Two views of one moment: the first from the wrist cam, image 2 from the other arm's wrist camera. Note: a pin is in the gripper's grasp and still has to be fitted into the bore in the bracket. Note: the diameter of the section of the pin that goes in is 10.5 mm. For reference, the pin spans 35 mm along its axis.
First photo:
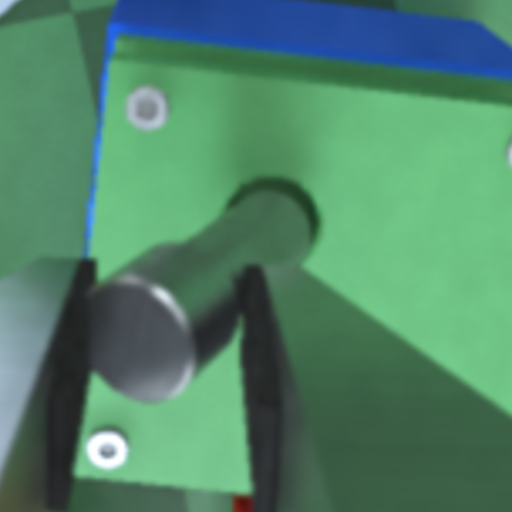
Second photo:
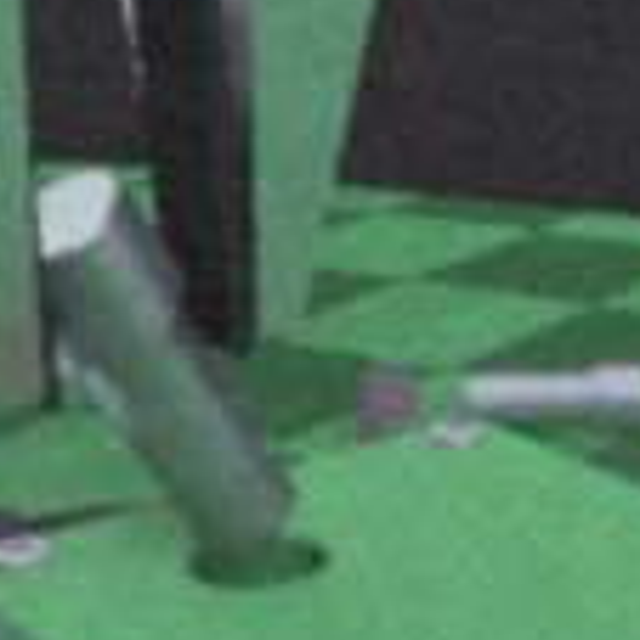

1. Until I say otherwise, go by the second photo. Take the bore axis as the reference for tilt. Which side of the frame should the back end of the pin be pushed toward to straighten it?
Right

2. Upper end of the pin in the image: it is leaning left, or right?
left

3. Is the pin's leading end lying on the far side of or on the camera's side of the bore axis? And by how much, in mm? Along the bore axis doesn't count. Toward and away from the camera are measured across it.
far side, 1 mm

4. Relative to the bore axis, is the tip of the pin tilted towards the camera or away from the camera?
away

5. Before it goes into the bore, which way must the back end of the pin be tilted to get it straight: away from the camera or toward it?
The back end must be tilted 16° away from the camera.
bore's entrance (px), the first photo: (271, 224)
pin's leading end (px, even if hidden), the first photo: (273, 228)
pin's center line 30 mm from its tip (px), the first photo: (158, 320)
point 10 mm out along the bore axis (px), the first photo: (277, 253)
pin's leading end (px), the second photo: (249, 518)
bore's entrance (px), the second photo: (258, 558)
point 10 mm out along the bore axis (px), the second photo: (247, 455)
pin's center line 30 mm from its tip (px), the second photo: (81, 270)
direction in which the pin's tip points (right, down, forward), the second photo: [0.43, 0.68, 0.59]
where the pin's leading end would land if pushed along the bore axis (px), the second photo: (253, 555)
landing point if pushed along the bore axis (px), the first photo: (271, 218)
